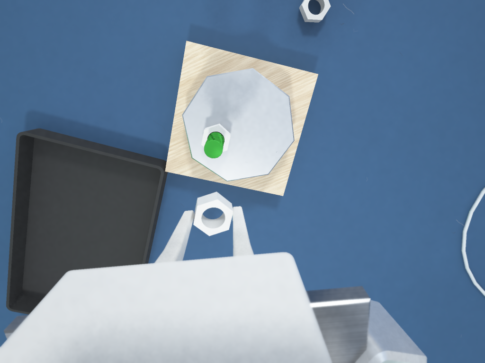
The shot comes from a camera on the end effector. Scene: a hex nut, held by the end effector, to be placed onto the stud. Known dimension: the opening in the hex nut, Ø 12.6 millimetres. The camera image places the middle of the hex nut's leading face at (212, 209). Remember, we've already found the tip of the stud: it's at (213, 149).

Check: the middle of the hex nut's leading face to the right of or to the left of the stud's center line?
right

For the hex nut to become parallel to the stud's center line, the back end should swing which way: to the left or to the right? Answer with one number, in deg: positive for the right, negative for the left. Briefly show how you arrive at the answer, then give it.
Leading end at (212, 209)
10 mm back along its center line: (213, 217)
If it were straight, that would be at (211, 216)
The difference has a component of 1.9 px to the right
At about 1.9 px/mm, that's 1.9 / 1.9 = 1.0 mm
Its back end leans asin(1.0 / 10) = 6° that way, so its leading end points to the left
=> -6

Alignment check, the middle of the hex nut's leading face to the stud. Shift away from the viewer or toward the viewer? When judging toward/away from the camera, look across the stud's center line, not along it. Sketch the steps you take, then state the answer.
Leading end at (212, 209), stud at (213, 149)
Gap along the axis ≈ 27.7 mm
Pushed straight on, it lands at (215, 192)
Its miss has a component of 42.1 px away from the viewer
Scale that way ≈ 1.52 px/mm
Offset = 42.1 / 1.52 = 27.7 mm
=> toward

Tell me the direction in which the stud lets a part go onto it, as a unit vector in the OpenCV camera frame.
[-0.03, -0.30, 0.95]

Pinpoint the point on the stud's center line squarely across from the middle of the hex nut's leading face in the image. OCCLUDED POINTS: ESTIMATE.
(210, 159)
